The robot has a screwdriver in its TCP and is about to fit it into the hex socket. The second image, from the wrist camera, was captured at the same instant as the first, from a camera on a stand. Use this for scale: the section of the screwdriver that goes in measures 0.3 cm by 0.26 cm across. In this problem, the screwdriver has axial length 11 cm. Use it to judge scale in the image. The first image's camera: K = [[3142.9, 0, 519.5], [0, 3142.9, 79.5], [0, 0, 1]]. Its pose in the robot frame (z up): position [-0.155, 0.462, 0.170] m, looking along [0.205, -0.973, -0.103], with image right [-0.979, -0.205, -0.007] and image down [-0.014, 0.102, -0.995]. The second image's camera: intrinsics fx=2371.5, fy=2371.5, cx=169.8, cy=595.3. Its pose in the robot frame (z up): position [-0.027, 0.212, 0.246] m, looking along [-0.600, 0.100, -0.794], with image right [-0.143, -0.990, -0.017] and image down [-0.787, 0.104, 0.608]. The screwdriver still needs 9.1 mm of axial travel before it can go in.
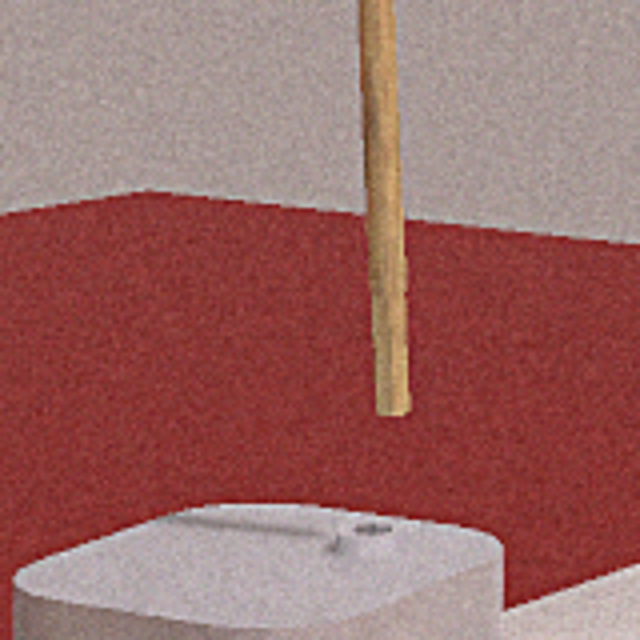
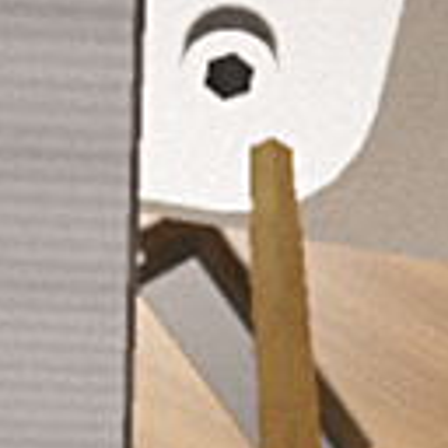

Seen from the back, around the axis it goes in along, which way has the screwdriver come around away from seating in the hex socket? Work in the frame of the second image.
Counterclockwise
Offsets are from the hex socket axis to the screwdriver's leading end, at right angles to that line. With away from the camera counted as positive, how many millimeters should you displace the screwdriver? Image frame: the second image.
-1.0 mm
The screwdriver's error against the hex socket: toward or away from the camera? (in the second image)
Away
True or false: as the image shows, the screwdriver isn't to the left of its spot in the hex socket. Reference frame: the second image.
True
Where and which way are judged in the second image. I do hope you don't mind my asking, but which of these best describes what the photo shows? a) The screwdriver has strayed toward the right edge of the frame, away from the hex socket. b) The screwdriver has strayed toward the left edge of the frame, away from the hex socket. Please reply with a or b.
a
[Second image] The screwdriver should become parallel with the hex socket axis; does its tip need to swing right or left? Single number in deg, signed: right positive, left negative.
1
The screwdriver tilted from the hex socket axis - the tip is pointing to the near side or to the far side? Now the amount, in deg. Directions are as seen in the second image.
far side, 2°
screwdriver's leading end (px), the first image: (392, 413)
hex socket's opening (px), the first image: (372, 529)
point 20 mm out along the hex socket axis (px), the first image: (369, 286)
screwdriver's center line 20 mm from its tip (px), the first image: (382, 170)
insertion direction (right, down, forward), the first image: [0.01, 0.99, 0.10]
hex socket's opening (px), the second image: (228, 76)
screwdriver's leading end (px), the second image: (270, 157)
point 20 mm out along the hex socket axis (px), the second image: (229, 232)
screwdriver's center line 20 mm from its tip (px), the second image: (281, 319)
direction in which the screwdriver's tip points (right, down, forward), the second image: [0.01, -0.58, 0.82]
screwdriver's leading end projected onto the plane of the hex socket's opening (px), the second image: (267, 90)
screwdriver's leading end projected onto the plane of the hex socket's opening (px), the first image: (394, 523)
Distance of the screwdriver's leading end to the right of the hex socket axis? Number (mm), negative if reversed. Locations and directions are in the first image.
1.8
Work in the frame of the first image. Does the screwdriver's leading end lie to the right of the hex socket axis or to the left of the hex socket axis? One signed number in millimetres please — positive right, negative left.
1.8
